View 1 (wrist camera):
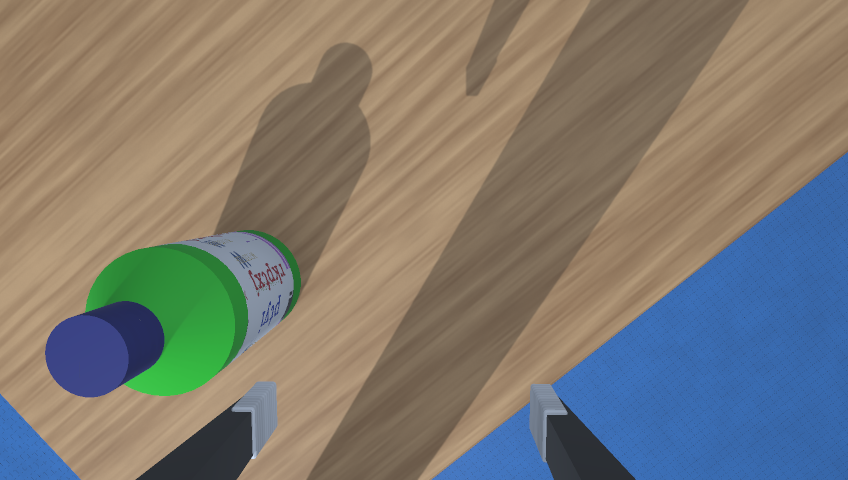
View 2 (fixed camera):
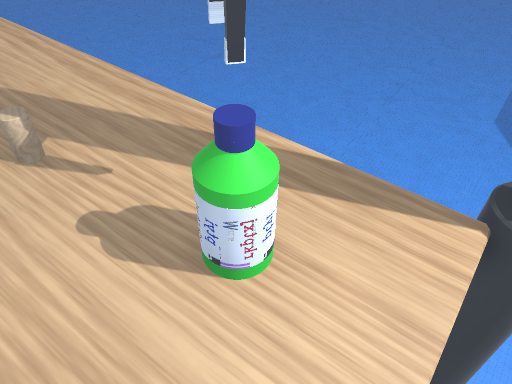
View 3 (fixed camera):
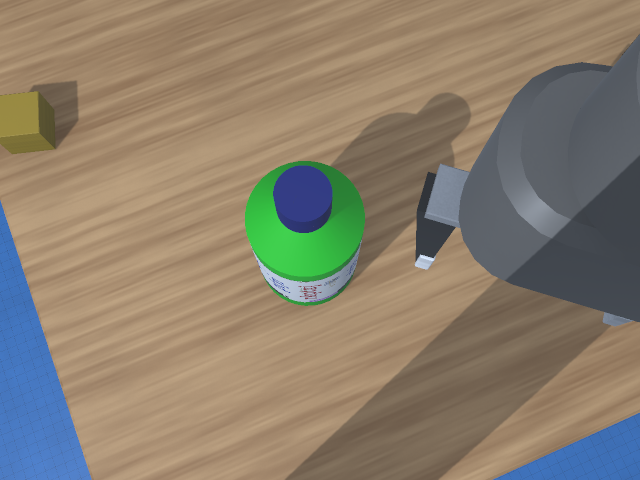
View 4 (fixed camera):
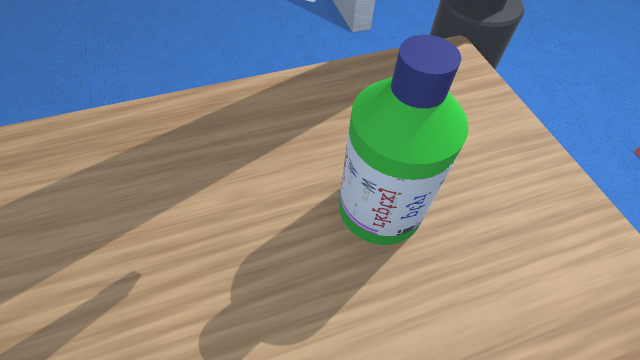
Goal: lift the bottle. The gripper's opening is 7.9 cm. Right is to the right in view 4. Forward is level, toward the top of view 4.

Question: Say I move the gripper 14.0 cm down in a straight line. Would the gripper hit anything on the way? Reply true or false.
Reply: false
